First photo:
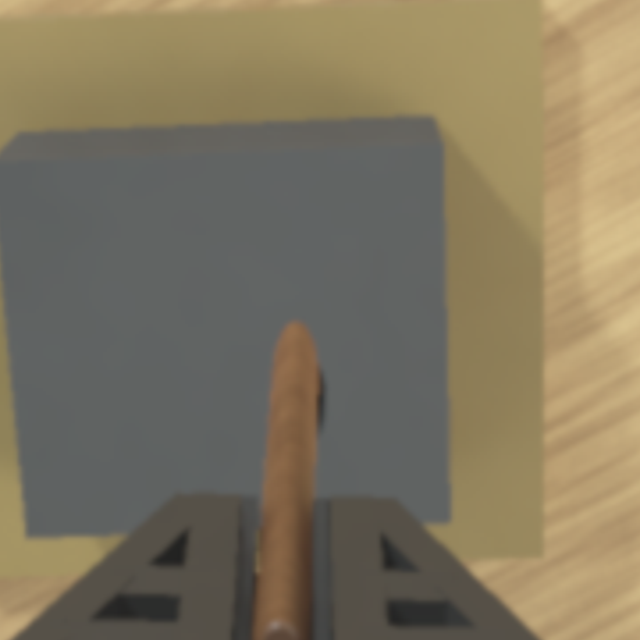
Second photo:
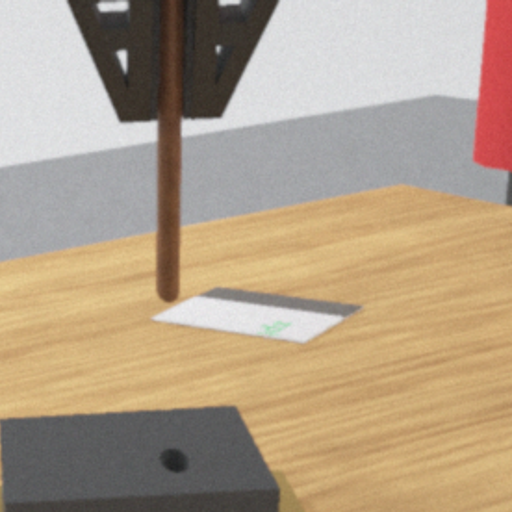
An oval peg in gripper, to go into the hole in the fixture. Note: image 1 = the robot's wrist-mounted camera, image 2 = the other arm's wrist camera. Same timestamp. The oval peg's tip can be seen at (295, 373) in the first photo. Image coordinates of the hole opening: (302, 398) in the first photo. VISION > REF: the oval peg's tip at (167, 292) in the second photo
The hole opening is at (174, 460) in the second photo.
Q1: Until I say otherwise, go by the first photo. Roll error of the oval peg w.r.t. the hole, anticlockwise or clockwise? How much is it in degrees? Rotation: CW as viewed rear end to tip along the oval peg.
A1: Clockwise, 4°
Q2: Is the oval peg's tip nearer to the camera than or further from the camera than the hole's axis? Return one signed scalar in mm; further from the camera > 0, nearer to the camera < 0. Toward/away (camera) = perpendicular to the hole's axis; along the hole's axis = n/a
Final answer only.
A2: -10.5
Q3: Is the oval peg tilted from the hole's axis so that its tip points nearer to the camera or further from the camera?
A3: Nearer
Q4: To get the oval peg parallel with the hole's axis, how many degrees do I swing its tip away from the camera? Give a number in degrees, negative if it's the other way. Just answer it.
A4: 7
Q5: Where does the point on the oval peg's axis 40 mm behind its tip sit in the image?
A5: (283, 597)
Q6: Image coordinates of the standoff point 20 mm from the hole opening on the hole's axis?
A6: (299, 459)
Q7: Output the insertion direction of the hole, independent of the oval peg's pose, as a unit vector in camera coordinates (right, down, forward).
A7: [0.00, -0.33, 0.95]
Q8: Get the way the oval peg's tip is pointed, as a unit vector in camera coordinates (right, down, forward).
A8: [0.01, -0.44, 0.90]
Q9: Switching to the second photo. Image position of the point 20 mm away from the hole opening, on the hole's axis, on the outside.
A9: (175, 351)
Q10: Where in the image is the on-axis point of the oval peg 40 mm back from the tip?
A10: (170, 59)
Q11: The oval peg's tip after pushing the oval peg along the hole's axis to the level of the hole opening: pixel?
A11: (167, 438)
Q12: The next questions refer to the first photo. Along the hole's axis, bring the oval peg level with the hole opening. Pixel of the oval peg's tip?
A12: (299, 299)
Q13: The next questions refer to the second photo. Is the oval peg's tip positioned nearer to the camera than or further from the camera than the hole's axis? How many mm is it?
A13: Further, 10.5 mm
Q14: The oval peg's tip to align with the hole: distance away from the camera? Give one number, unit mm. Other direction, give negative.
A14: -10.5
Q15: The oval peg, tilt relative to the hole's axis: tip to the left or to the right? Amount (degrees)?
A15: 0°
